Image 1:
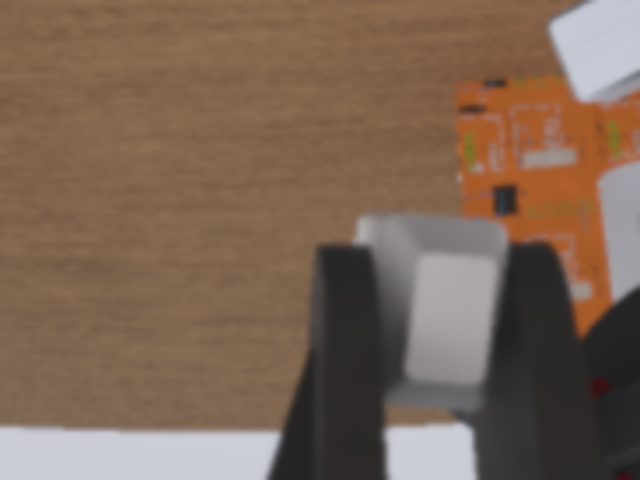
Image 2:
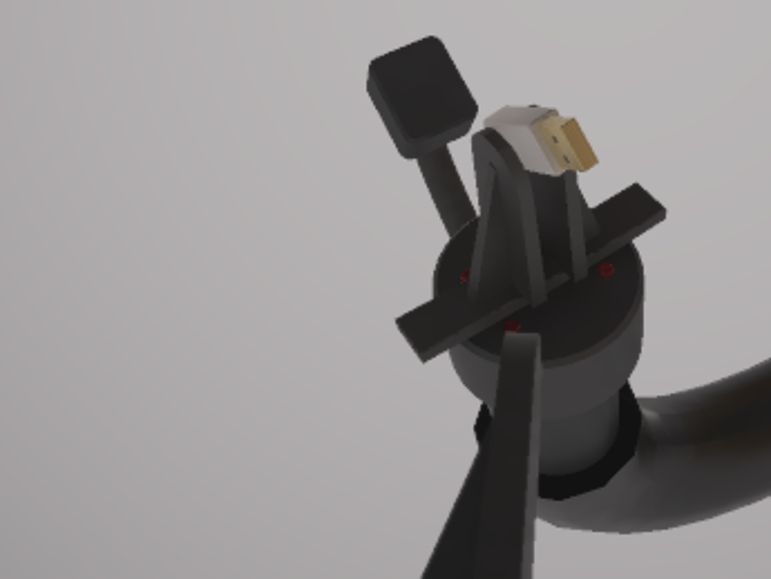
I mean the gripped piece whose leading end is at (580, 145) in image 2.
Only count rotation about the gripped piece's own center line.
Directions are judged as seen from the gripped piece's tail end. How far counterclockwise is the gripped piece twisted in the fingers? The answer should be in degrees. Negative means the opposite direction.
-6
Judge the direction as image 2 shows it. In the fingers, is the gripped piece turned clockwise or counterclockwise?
counterclockwise
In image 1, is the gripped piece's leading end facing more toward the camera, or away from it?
away
